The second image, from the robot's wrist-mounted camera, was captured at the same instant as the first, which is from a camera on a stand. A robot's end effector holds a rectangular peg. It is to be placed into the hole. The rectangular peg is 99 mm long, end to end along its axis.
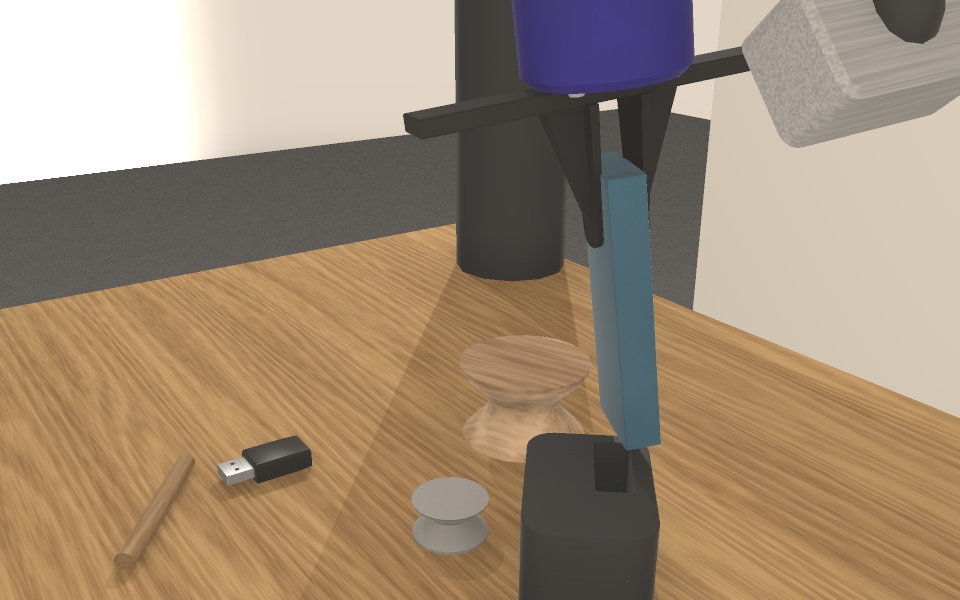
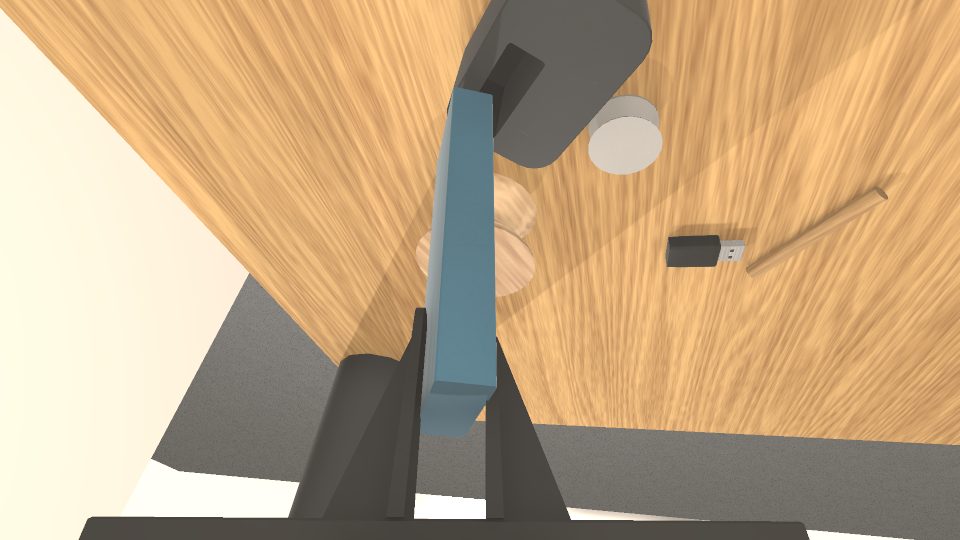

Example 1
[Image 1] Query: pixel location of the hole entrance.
(613, 466)

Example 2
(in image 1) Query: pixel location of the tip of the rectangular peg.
(629, 424)

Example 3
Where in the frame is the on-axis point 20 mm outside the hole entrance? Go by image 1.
(616, 417)

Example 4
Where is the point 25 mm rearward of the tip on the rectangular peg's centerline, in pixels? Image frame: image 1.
(625, 364)

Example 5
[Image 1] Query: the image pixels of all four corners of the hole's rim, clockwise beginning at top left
(593, 441), (629, 443), (635, 493), (595, 491)

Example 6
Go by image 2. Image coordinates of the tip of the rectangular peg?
(462, 132)

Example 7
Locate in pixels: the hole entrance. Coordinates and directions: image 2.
(501, 94)

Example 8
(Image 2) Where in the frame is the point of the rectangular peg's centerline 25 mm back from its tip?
(460, 183)

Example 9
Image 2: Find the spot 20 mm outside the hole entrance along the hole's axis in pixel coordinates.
(494, 130)

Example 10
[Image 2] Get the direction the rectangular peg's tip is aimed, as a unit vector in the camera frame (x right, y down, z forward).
[0.01, -0.81, 0.59]

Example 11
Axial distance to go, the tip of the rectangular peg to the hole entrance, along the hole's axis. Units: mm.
10 mm

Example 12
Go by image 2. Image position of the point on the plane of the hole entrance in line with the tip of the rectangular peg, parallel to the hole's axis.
(467, 116)

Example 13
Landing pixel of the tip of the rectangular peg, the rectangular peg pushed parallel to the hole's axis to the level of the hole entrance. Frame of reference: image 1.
(627, 447)

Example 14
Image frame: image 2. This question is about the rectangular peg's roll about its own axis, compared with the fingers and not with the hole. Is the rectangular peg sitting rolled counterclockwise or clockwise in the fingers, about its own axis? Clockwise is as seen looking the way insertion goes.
Clockwise

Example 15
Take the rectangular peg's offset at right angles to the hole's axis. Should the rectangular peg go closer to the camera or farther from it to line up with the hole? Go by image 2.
Closer

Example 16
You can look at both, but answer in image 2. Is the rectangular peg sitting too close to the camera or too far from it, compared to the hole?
Too far

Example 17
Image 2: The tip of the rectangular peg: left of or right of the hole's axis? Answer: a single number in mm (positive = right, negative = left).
-10

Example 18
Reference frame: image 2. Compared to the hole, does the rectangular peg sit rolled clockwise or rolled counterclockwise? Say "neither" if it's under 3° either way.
Counterclockwise

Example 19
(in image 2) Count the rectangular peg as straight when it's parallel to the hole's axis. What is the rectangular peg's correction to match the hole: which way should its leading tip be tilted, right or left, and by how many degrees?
Right, 8 degrees

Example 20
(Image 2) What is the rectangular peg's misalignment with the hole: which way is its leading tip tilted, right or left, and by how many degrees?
Left, 8 degrees
